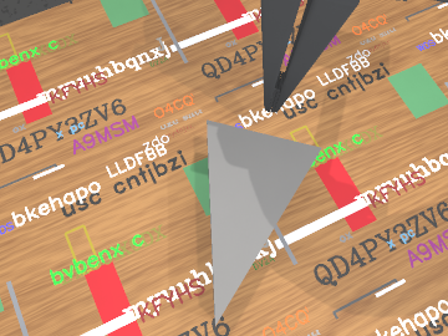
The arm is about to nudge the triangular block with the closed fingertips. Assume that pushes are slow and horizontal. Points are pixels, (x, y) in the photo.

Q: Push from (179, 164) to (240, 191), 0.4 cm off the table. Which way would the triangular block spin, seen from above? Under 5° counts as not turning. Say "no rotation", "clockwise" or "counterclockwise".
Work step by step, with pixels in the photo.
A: In the photo, it goes mostly right.
The center of mass is at (245, 203). Projected to the push's height, it's at (242, 210).
The push's line passes above the center of mass.
Pushing right, above the center of mass, turns it clockwise.
Answer: clockwise
